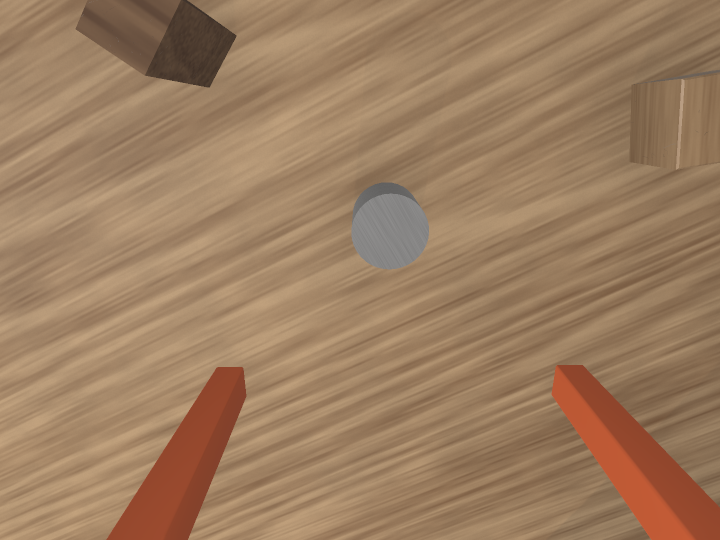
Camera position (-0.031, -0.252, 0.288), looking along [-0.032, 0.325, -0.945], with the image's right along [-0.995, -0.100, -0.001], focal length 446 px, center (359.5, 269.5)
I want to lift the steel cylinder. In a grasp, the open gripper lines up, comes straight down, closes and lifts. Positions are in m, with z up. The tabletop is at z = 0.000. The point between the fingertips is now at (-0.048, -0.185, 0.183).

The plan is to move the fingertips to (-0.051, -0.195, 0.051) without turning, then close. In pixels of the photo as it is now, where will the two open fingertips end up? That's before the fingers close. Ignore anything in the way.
(310, 230) and (464, 229)

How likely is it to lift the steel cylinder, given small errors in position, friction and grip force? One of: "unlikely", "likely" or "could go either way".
unlikely

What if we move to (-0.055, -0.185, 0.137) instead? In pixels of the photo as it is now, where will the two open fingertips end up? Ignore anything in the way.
(295, 314) and (522, 312)

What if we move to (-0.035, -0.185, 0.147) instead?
(233, 321) and (474, 319)

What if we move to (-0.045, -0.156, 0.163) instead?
(249, 421) and (499, 419)

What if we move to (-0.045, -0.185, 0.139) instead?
(266, 313) and (495, 311)
